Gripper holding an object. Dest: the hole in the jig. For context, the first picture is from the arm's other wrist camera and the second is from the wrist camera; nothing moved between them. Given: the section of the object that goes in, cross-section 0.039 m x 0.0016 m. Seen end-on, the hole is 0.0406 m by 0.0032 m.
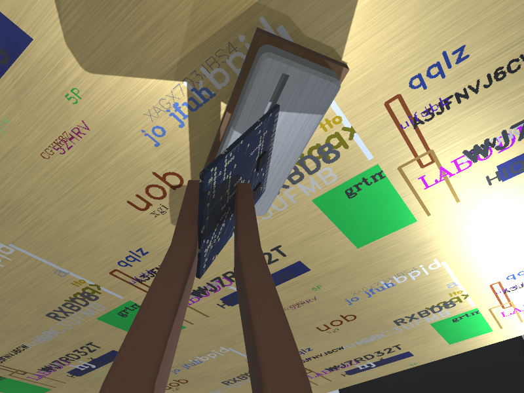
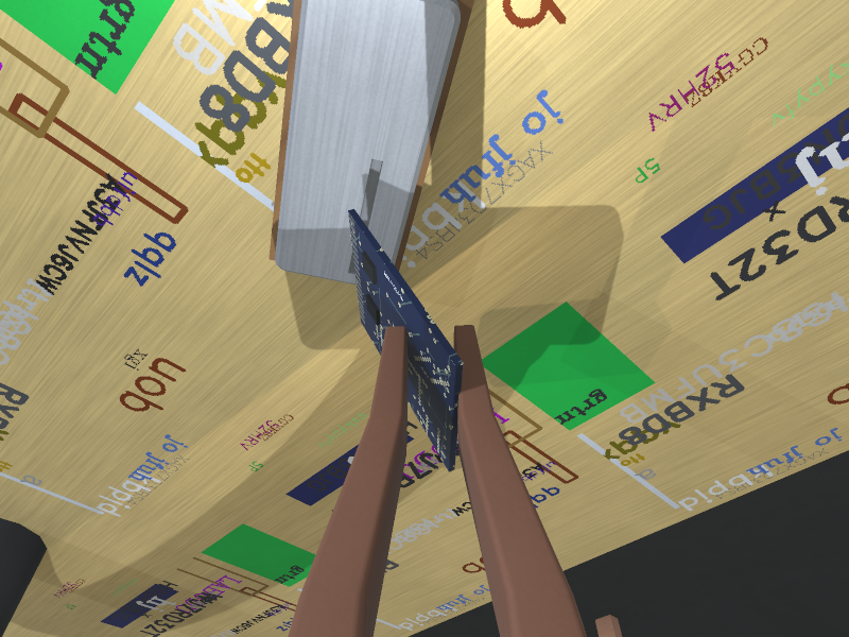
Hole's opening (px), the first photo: (266, 115)
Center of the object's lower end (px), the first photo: (270, 150)
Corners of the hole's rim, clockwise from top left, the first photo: (282, 72), (289, 75), (253, 150), (247, 148)
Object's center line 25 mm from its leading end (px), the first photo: (243, 181)
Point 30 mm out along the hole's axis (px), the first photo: (271, 155)
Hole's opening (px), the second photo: (364, 221)
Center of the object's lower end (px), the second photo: (357, 269)
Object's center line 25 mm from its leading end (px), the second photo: (396, 331)
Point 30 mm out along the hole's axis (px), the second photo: (355, 280)
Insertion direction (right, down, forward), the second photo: [-0.01, -0.65, 0.76]
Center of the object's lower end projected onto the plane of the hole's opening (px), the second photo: (364, 219)
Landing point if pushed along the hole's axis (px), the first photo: (266, 116)
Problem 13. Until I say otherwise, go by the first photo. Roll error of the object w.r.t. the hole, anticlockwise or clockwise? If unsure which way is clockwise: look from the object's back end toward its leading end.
Anticlockwise
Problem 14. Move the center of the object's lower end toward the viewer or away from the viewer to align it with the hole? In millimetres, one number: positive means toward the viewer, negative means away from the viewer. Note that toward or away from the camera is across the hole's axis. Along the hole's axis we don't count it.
+1
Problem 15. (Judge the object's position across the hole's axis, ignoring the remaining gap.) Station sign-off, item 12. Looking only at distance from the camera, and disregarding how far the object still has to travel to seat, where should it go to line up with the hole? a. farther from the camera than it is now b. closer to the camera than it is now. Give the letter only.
b
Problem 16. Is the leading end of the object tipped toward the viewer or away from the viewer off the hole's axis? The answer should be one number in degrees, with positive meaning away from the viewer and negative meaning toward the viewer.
+13
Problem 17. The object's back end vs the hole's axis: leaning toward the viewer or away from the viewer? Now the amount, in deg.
Toward, 13 degrees
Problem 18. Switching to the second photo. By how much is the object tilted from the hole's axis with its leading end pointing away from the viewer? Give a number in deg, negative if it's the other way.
0
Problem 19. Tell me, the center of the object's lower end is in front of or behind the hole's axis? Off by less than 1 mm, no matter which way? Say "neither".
neither
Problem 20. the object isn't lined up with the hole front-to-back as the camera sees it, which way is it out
forward, toward the camera
